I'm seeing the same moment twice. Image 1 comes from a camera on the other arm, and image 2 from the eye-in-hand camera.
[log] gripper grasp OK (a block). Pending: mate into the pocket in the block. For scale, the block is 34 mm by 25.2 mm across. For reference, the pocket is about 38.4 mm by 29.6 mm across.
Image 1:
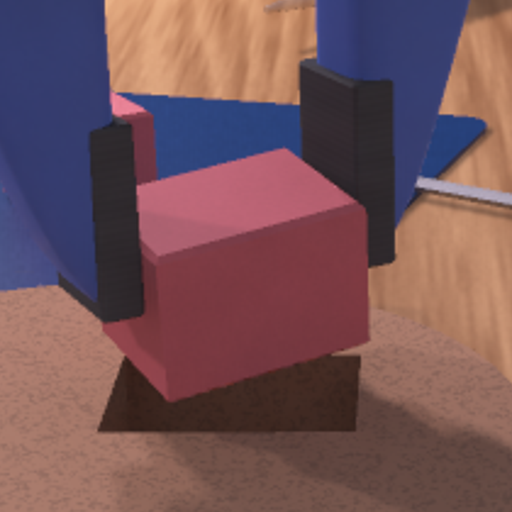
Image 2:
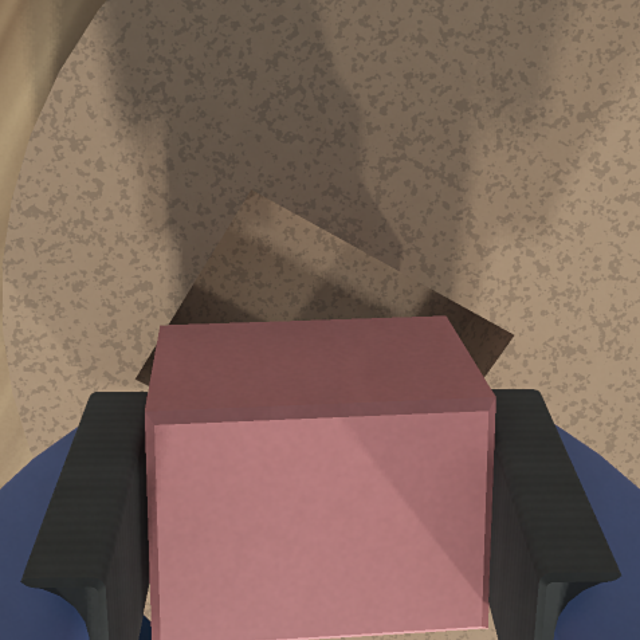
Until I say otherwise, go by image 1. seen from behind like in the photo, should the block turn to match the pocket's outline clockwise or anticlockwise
clockwise
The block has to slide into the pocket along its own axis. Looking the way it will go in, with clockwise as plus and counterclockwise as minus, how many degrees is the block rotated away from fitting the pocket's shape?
-31°
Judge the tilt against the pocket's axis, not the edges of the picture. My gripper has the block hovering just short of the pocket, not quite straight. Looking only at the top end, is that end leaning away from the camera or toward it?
Toward the camera.
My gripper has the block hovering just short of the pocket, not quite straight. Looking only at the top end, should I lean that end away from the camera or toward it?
Away from the camera.
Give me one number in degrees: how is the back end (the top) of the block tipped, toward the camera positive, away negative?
+7°
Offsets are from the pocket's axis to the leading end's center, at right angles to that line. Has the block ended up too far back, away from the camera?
Yes
